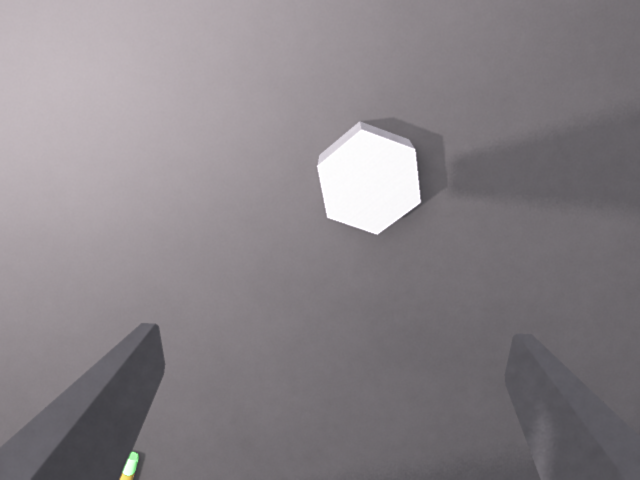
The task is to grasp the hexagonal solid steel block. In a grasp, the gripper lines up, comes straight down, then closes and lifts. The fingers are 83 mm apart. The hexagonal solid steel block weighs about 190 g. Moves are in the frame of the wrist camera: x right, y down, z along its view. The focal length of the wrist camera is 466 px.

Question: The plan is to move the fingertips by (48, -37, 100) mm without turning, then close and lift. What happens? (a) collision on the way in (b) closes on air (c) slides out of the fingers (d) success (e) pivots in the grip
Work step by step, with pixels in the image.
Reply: Open fingertips: (342, 215) and (526, 219)
Their height above the table: 7 mm
Way in: a finger hits the hexagonal solid steel block at (337, 212).
Answer: a

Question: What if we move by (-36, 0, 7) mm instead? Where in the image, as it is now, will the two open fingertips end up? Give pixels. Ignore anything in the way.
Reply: (33, 339) and (356, 348)

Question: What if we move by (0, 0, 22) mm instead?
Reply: (188, 328) and (477, 336)

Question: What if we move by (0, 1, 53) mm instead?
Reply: (212, 313) and (447, 319)

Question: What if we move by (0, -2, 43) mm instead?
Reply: (205, 310) and (455, 317)
